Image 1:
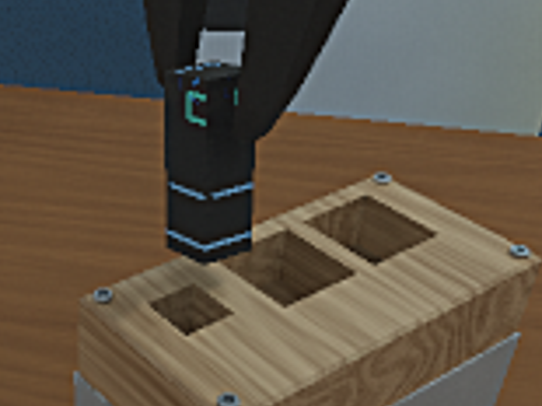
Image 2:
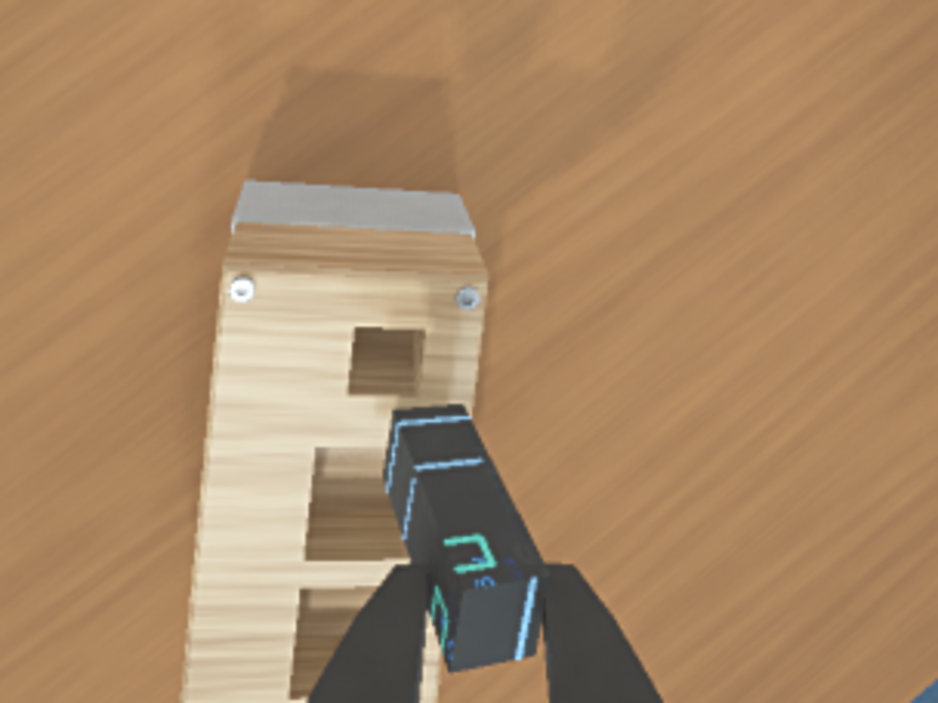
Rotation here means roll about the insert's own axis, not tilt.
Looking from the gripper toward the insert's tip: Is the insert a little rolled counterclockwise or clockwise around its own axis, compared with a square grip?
Clockwise
